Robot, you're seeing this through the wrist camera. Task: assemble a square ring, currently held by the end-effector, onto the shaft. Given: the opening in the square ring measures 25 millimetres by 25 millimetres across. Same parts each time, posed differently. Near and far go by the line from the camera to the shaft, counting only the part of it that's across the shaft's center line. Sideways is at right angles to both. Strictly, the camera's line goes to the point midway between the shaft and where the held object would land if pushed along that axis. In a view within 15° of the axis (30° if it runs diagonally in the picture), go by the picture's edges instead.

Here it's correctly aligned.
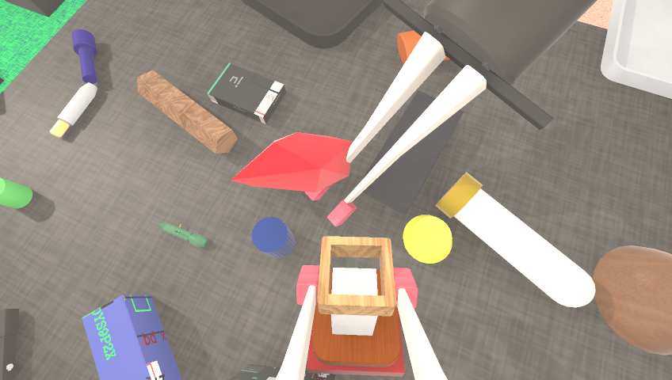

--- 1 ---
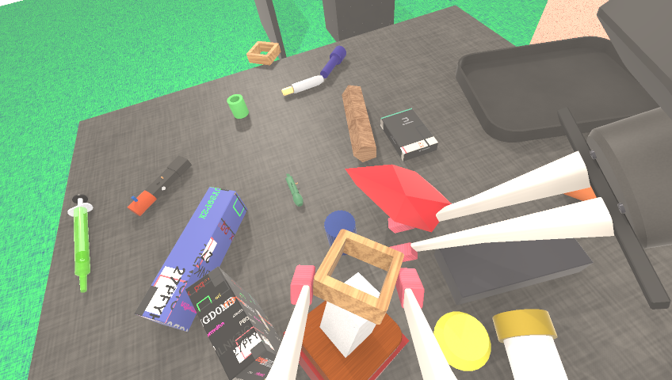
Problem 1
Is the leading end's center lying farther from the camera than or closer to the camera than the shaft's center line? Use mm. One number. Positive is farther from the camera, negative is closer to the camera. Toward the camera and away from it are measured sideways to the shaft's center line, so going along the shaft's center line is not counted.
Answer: -7.0
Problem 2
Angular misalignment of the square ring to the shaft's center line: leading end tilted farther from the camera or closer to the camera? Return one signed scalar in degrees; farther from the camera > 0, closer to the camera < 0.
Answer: 1
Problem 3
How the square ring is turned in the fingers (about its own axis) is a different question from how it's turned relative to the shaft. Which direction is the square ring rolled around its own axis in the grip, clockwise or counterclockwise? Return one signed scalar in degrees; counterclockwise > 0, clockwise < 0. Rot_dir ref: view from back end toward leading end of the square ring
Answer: -21

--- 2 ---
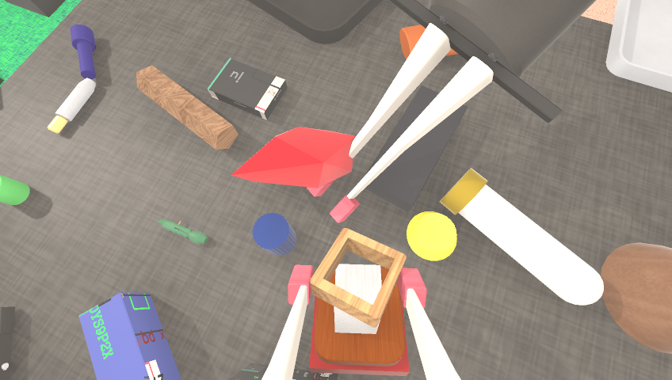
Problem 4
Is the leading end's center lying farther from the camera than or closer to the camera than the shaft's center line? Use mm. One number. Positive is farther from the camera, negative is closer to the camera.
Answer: 0.2
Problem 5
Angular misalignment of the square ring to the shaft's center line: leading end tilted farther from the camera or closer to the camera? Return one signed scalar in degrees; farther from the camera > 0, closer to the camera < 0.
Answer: 0
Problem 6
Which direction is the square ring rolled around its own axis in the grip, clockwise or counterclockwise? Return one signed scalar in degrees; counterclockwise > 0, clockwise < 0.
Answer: -27

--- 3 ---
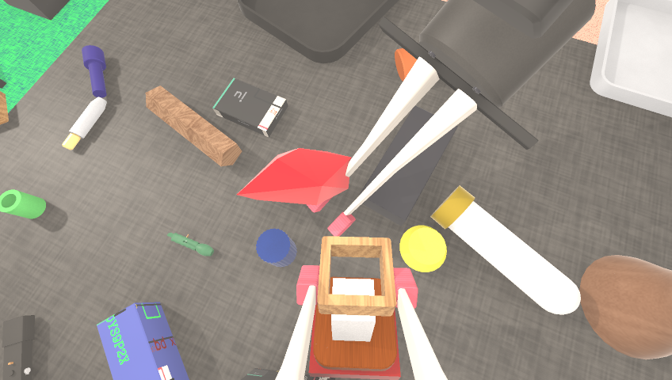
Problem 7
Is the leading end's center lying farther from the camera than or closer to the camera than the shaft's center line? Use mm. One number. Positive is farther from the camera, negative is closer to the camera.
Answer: -0.3
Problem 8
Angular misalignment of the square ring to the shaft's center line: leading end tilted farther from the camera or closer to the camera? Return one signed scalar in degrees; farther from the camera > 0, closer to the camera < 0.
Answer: 0
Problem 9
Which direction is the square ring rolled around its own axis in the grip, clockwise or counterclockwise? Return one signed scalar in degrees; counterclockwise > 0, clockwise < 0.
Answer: 0

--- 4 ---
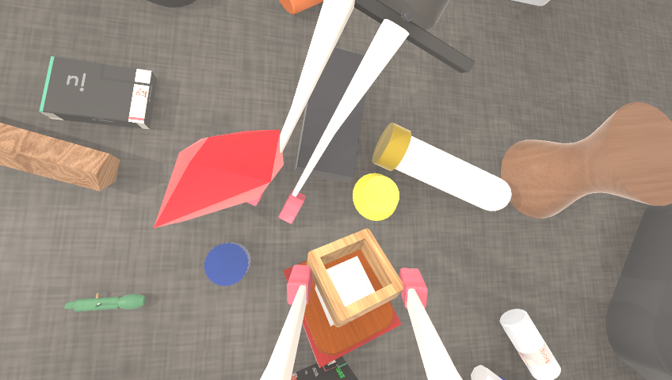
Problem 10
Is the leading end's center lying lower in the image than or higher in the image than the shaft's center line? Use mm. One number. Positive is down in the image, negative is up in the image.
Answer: -1.4
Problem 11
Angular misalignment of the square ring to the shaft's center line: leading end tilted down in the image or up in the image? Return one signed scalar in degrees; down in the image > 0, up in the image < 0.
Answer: 7
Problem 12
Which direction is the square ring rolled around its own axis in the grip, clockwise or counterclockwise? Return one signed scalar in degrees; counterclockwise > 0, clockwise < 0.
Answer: 29

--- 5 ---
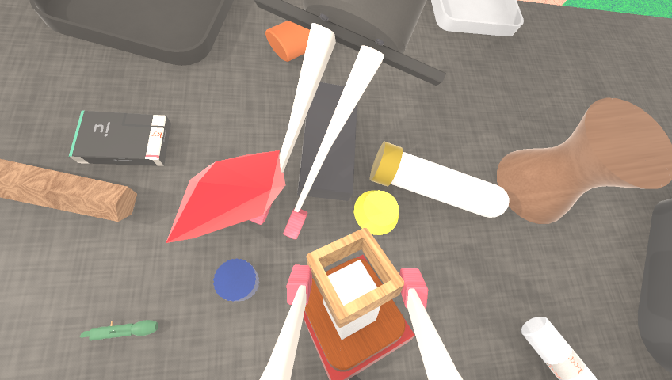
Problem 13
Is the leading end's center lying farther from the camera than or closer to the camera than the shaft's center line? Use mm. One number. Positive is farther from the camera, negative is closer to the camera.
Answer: 0.0
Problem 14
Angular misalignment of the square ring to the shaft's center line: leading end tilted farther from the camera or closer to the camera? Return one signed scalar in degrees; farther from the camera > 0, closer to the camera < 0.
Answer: 0
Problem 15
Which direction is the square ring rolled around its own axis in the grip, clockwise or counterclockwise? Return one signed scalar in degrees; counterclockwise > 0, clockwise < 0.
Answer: 30

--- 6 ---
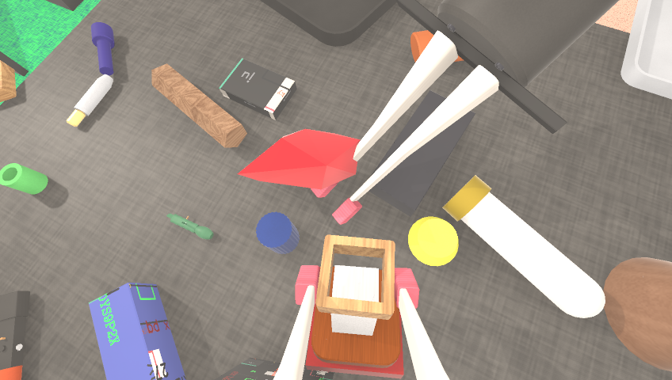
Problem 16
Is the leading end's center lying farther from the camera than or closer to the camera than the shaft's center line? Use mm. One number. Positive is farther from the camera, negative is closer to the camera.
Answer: 0.1
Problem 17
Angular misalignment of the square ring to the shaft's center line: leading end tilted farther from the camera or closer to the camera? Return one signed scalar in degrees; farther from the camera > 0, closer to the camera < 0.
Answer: 8
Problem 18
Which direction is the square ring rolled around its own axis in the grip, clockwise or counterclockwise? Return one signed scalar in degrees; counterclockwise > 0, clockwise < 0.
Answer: -5

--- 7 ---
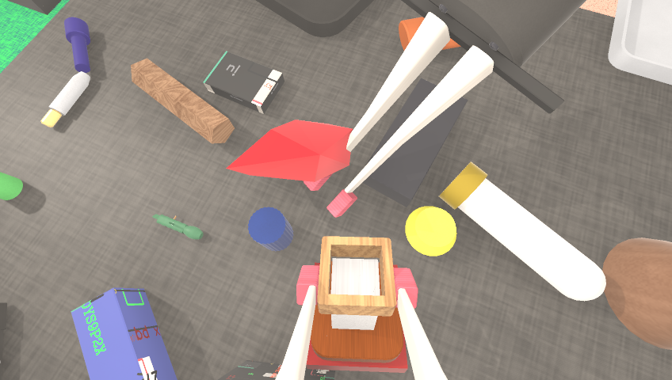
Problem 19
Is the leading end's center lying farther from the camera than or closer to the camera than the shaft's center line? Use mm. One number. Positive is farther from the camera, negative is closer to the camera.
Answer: -0.3
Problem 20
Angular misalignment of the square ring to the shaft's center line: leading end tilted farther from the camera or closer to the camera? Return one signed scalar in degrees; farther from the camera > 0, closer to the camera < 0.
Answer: 0
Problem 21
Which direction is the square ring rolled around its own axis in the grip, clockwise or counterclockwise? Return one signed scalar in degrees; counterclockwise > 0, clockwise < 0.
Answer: 0
